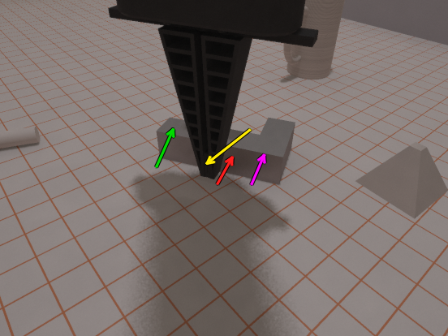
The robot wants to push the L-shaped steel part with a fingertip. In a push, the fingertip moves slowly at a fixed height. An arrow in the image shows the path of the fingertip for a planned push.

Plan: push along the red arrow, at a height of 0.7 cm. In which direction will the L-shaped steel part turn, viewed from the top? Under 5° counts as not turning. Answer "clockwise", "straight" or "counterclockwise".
straight
